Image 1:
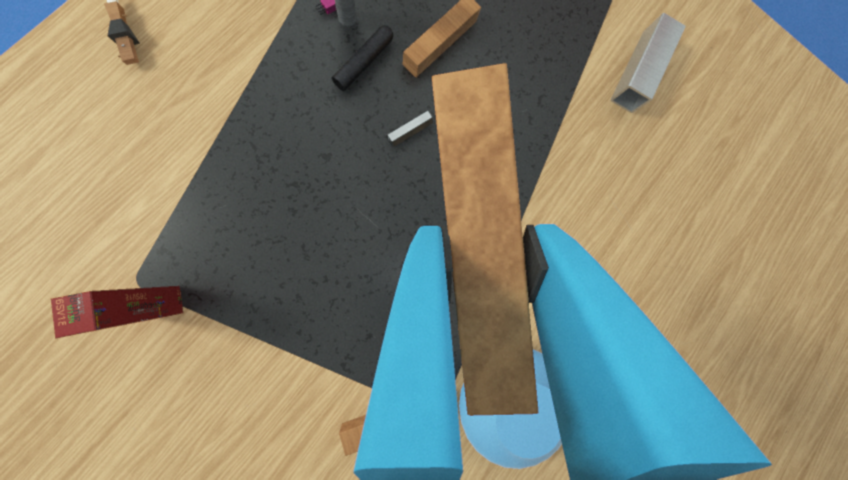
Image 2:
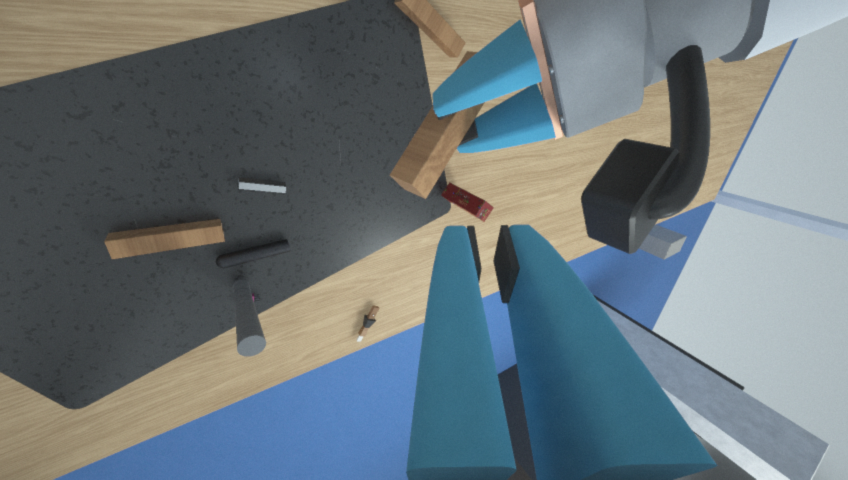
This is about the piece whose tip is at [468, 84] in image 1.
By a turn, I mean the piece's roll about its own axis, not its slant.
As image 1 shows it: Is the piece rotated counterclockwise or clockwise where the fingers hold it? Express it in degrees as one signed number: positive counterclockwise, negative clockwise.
7
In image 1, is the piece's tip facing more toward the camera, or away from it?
Away
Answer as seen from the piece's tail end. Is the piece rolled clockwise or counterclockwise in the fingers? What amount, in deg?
Counterclockwise, 7°
